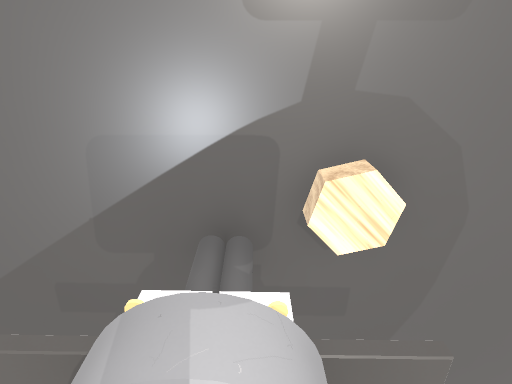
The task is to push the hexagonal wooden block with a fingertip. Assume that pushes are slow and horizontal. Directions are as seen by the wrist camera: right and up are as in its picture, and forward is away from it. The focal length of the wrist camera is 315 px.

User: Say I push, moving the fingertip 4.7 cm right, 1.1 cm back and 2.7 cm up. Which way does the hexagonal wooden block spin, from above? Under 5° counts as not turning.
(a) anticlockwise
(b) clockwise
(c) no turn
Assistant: b

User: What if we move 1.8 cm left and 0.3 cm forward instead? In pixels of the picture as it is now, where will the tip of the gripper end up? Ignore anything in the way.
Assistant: (184, 256)
